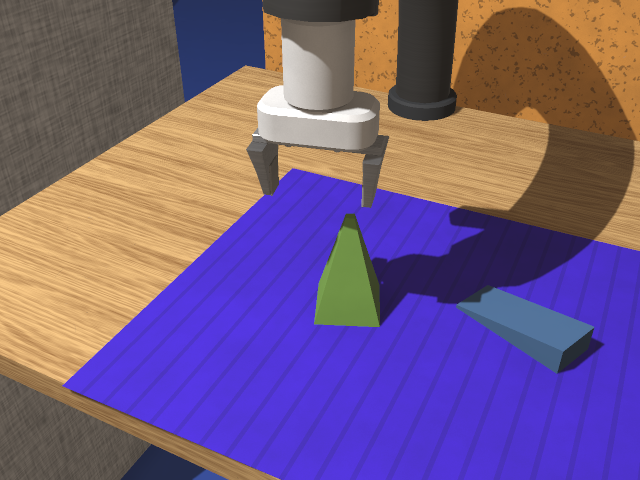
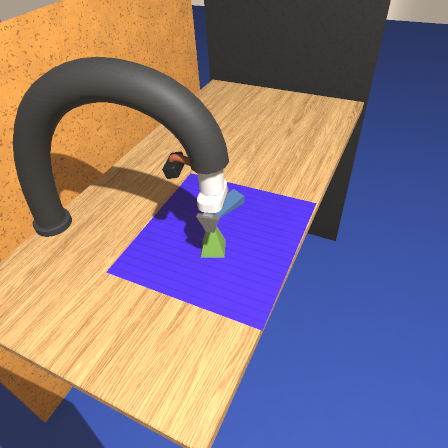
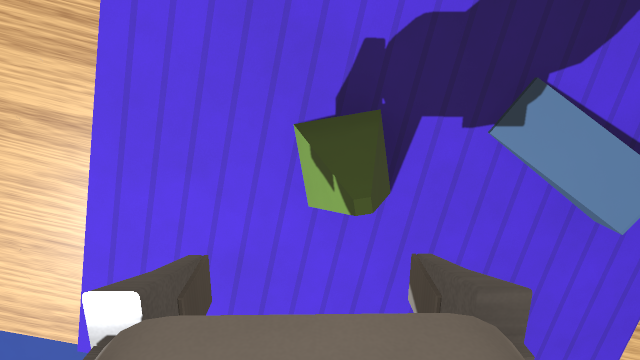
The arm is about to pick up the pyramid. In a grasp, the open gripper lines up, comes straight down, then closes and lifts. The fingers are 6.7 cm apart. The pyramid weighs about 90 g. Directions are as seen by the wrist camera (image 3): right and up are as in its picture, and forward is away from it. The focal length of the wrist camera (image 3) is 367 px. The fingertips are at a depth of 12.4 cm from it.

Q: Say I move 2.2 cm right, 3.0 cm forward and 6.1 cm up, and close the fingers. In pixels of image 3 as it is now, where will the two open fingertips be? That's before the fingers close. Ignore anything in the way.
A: [285, 112] and [445, 112]

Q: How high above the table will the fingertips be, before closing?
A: 7.1 cm

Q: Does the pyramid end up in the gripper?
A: No.

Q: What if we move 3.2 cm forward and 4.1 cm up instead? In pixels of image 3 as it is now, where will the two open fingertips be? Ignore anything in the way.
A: [233, 161] and [391, 161]

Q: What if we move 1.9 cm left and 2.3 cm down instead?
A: [154, 348] and [353, 345]
